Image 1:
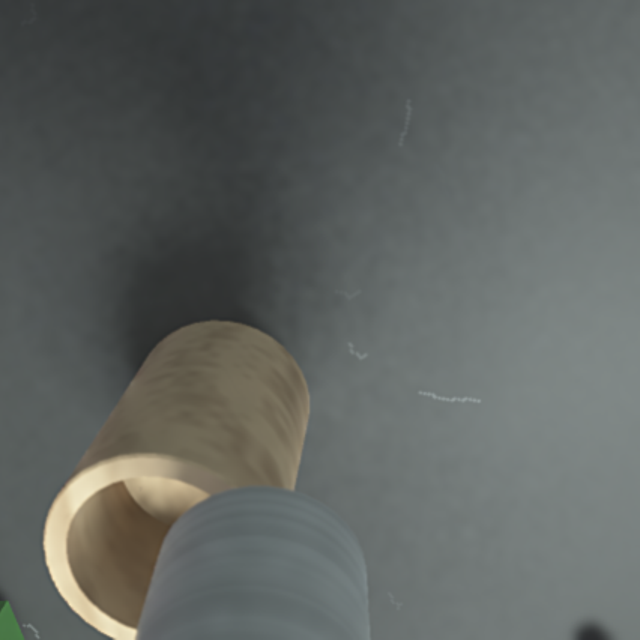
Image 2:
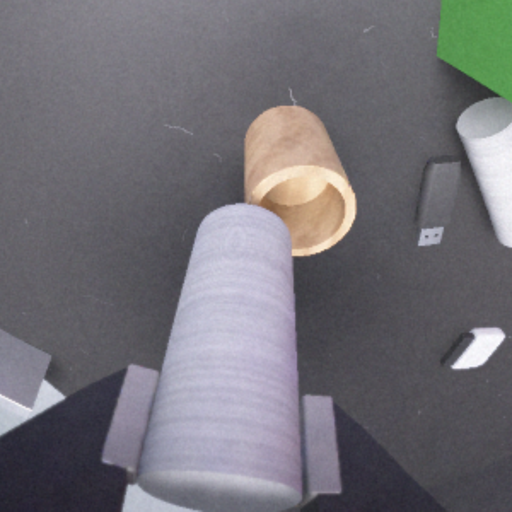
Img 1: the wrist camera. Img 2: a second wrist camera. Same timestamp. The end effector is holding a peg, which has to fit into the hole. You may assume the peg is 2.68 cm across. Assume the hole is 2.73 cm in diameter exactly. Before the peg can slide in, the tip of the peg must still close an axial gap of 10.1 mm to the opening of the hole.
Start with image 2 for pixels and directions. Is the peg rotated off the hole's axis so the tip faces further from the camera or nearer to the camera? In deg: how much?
1° further

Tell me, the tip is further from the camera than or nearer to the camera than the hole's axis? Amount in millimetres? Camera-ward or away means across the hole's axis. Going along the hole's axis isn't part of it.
0.4 mm further
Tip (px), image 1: [262, 575]
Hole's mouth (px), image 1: [158, 559]
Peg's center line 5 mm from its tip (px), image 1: [259, 602]
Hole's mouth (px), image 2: [301, 215]
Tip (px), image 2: [243, 243]
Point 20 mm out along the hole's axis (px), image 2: [310, 258]
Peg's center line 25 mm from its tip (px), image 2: [237, 307]
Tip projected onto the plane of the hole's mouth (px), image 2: [243, 222]
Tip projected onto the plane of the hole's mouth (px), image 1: [272, 529]
